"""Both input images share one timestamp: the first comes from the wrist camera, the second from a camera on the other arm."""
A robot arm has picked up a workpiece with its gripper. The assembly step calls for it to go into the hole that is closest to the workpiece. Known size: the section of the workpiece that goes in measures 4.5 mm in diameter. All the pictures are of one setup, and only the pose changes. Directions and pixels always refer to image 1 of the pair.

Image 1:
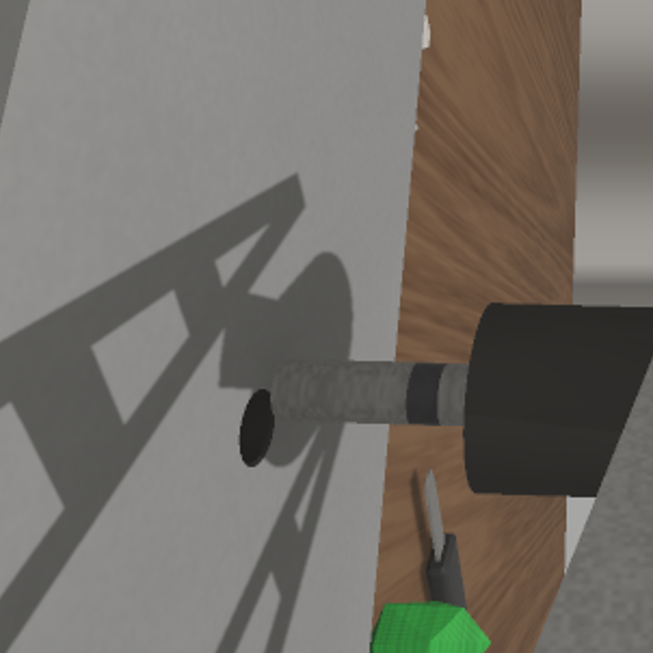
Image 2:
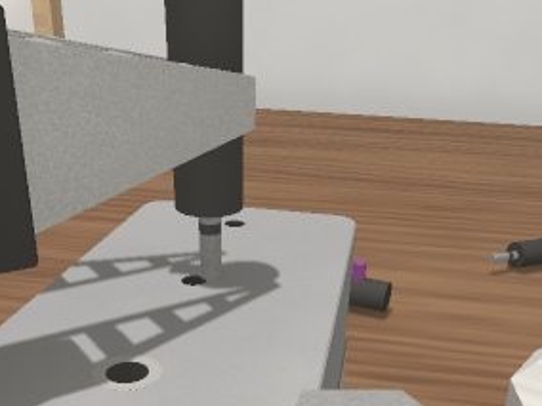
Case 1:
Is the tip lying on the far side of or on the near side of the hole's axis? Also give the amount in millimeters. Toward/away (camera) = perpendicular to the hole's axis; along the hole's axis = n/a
far side, 3 mm
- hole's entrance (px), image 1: (257, 427)
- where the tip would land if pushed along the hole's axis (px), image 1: (281, 389)

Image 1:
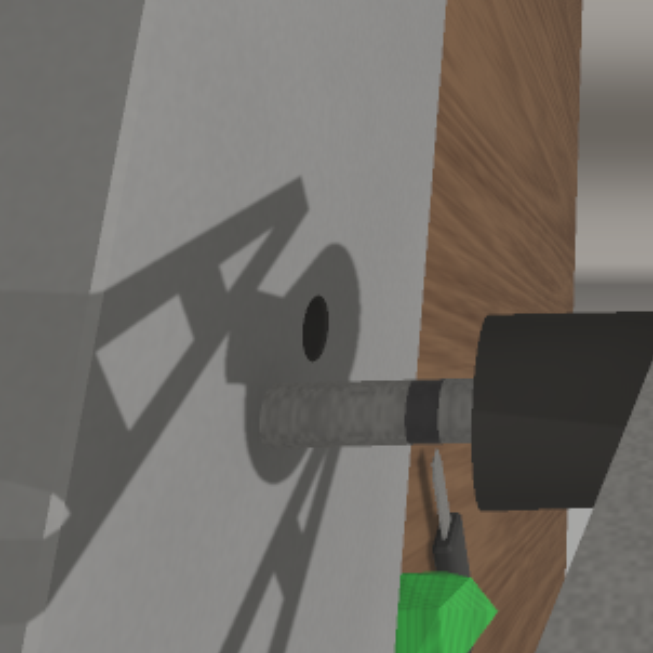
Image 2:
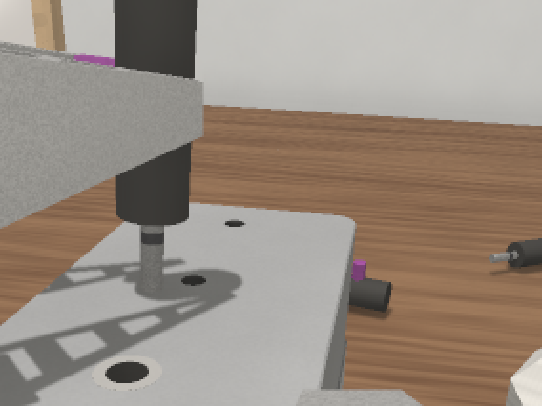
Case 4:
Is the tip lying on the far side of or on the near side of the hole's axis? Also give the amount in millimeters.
near side, 7 mm
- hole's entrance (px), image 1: (316, 328)
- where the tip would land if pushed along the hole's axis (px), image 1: (267, 415)

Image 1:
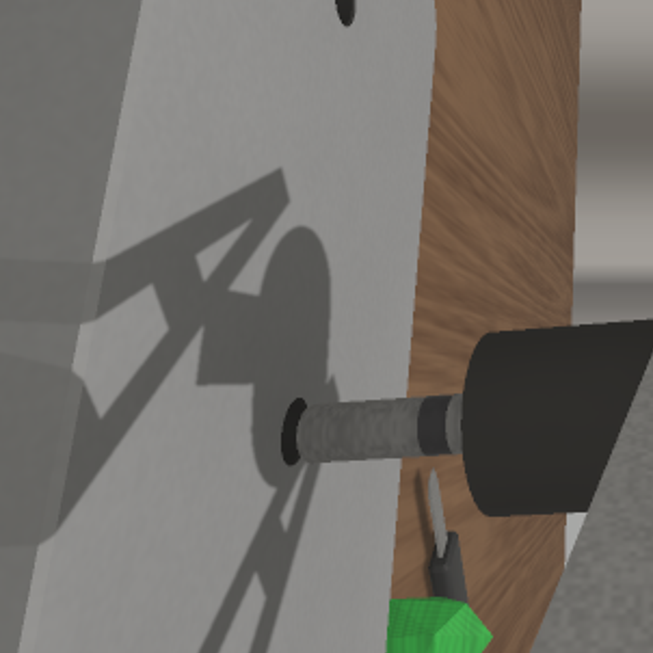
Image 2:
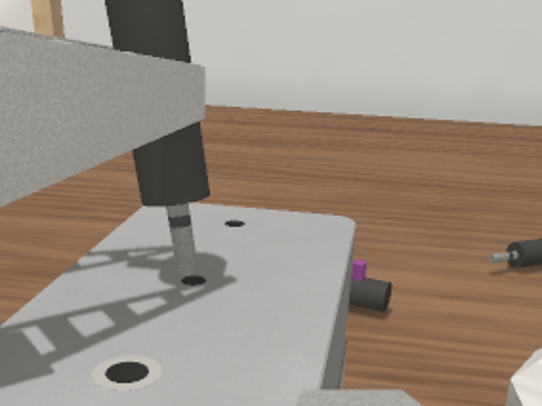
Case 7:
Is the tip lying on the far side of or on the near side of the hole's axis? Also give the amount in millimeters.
near side, 1 mm
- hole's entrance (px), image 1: (295, 431)
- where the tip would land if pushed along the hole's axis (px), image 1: (289, 433)

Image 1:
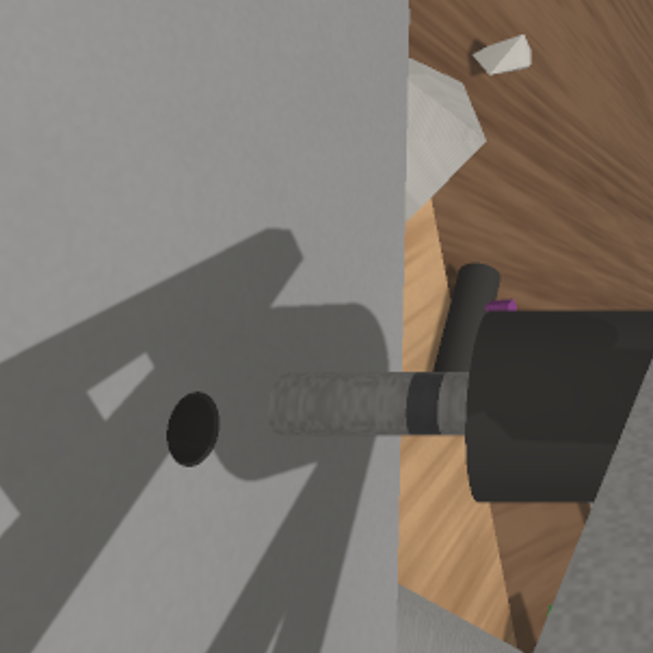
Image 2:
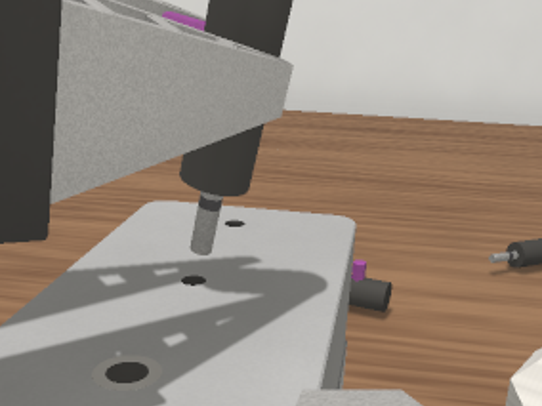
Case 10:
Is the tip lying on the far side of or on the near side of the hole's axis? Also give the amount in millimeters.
far side, 1 mm
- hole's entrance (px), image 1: (194, 428)
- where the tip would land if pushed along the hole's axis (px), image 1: (207, 409)
